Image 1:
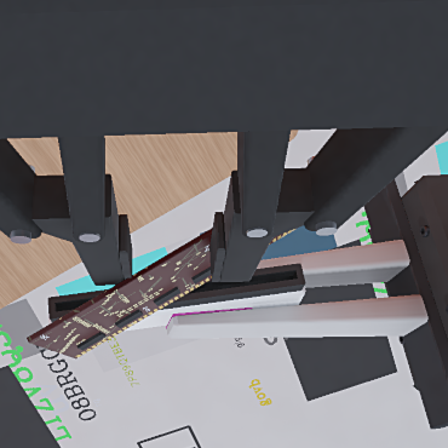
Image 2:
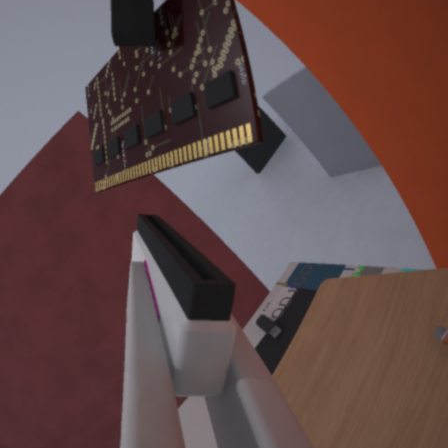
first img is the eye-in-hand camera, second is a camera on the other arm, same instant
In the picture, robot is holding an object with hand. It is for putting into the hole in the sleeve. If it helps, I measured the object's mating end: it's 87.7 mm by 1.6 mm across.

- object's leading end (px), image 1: (186, 291)
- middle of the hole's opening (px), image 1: (176, 290)
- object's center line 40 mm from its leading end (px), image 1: (168, 262)
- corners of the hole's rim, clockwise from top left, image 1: (55, 302), (294, 270), (296, 278), (56, 311)
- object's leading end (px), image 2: (149, 175)
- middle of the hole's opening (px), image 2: (167, 234)
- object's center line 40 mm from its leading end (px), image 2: (134, 50)
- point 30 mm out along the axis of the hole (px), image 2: (173, 134)
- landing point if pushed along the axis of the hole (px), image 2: (146, 234)
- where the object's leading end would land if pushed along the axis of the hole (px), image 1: (185, 307)
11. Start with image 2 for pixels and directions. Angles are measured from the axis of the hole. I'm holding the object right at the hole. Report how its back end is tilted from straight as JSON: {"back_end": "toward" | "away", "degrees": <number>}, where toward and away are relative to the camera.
{"back_end": "away", "degrees": 8}
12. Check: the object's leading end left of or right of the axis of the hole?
left
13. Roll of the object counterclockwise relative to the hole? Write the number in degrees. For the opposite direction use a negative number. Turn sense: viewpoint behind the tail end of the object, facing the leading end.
+21
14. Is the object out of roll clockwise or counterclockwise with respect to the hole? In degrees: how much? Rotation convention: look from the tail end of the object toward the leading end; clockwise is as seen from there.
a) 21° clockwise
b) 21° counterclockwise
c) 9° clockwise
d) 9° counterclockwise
b
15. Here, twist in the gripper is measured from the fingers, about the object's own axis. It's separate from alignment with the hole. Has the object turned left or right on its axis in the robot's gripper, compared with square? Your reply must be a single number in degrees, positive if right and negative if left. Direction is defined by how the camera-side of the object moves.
+28
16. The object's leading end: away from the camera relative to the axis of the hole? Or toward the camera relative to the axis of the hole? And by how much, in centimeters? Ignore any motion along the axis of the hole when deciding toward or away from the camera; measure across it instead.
toward, 0.3 cm
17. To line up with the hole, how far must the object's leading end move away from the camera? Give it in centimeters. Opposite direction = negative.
+0.3
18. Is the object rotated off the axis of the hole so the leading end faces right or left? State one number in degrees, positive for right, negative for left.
+8
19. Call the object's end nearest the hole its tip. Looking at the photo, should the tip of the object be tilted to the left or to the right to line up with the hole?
To the left.
